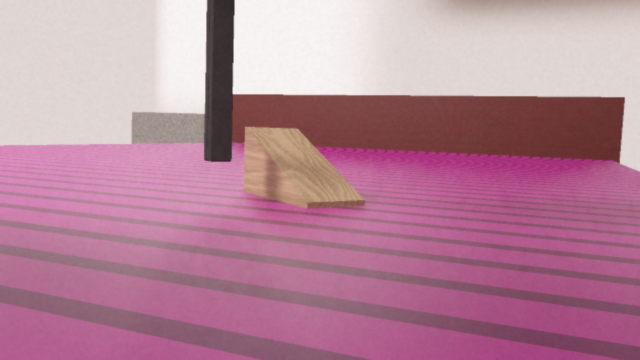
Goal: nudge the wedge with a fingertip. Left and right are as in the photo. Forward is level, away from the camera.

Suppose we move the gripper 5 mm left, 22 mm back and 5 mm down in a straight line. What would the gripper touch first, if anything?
Nothing
